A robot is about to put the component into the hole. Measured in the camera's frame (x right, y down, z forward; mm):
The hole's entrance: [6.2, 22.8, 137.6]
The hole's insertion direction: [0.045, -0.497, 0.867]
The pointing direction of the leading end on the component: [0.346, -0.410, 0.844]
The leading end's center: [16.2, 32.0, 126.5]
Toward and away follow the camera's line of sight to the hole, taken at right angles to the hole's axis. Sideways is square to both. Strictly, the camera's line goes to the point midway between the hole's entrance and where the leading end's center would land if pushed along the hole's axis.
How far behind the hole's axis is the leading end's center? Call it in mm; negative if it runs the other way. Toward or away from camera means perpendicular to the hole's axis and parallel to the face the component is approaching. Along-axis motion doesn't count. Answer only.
3.2
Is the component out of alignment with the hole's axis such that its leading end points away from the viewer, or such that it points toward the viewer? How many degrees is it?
Away, 5°
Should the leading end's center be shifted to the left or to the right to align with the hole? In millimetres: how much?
Left, 10.4 mm
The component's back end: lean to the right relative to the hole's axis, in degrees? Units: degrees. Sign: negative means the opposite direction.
-17
